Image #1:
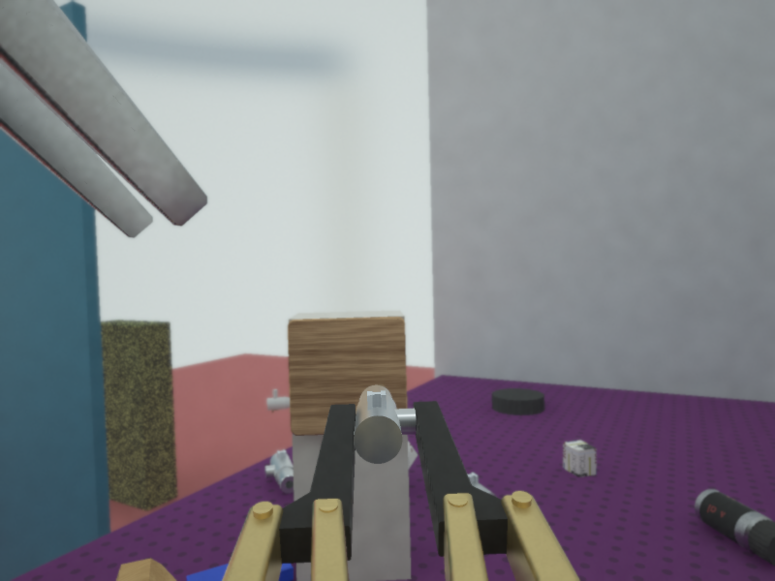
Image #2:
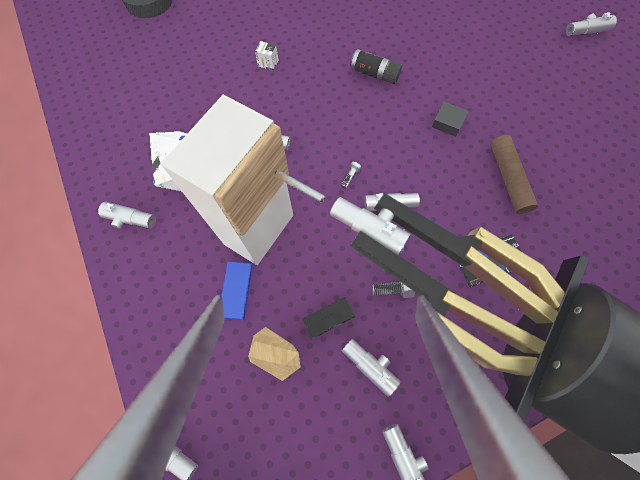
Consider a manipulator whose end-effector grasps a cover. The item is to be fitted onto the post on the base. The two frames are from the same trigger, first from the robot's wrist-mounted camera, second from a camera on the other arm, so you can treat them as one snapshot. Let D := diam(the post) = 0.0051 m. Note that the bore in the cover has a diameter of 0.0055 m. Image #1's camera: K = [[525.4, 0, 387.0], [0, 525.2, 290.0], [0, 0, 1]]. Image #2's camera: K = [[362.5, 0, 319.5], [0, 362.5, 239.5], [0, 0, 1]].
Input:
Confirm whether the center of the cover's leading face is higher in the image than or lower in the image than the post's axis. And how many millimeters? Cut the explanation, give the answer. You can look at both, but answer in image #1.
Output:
6 mm higher
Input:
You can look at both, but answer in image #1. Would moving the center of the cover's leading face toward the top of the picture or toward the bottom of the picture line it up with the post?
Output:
Down
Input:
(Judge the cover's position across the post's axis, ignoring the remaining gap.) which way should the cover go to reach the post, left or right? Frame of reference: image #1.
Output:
right
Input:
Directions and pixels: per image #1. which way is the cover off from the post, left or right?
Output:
left
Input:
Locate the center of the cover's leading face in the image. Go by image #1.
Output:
(376, 401)
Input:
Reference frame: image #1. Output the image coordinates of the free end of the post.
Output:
(382, 409)
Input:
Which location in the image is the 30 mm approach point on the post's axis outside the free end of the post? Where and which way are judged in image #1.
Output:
(384, 431)
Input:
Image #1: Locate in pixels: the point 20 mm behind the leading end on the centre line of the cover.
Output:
(376, 415)
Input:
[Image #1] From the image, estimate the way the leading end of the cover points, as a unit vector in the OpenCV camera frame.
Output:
[-0.03, -0.04, 1.00]
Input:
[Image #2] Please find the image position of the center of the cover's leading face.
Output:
(335, 206)
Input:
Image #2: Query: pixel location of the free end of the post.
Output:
(323, 199)
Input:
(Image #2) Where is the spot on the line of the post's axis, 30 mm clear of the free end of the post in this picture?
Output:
(365, 222)
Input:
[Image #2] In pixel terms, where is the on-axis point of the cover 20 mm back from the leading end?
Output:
(363, 222)
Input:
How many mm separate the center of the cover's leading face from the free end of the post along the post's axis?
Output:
10 mm
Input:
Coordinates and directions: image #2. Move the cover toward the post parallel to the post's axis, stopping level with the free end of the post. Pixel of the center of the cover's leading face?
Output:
(321, 198)
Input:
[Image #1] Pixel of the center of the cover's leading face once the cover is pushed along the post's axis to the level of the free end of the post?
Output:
(375, 395)
